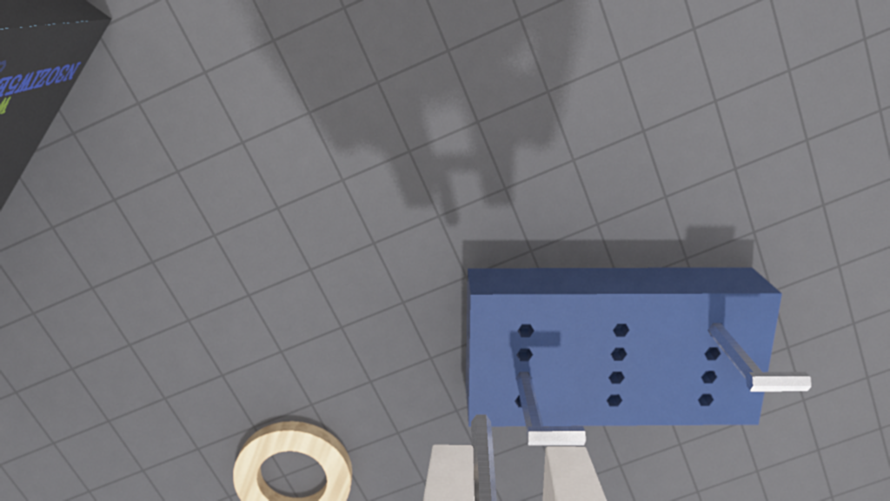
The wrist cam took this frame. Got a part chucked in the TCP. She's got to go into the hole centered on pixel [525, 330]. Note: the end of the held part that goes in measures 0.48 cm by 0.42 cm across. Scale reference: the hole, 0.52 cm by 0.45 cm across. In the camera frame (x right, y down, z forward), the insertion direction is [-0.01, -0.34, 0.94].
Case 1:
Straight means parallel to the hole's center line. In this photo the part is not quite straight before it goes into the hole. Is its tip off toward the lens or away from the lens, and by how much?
Away from the lens, 2°

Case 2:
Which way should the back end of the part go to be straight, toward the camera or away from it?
Away from the camera, by 2°.

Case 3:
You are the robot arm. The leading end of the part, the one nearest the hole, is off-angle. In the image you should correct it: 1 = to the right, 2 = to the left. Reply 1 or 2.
2

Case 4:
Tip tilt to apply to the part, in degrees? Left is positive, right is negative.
+2°

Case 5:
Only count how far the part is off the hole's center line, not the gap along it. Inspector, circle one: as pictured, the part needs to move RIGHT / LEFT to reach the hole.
Right

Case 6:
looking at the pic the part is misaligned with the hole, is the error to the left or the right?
to the left

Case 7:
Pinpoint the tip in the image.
(481, 421)

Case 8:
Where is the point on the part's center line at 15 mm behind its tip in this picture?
(482, 458)

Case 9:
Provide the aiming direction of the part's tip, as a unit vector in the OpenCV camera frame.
[0.02, -0.32, 0.95]

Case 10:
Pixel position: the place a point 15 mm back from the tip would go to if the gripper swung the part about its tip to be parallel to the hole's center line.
(485, 459)

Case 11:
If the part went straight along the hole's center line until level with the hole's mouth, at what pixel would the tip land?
(471, 336)
